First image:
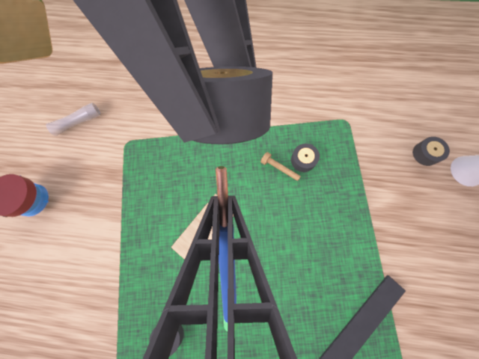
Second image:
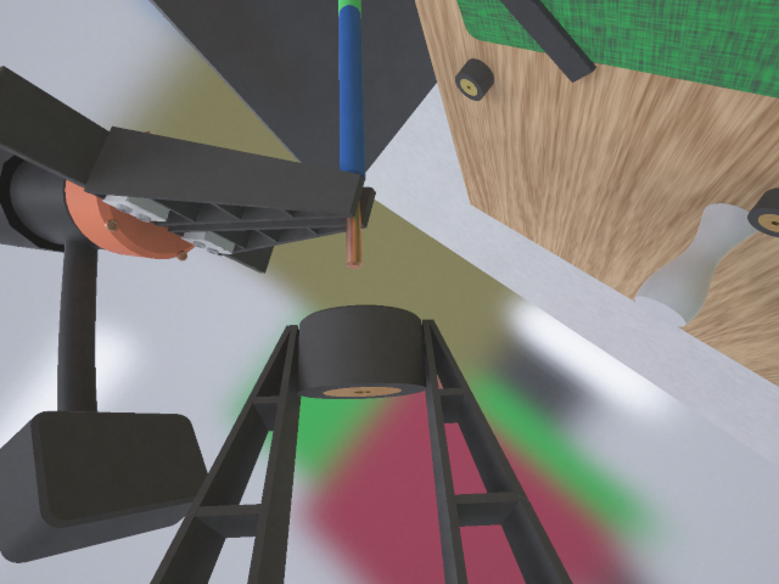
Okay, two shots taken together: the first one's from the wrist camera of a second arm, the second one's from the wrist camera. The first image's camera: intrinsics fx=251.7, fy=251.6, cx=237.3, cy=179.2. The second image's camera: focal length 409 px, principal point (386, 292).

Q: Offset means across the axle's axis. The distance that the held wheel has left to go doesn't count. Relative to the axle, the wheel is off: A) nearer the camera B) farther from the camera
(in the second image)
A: B
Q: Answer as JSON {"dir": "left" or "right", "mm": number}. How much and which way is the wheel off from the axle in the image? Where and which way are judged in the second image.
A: {"dir": "right", "mm": 1.7}
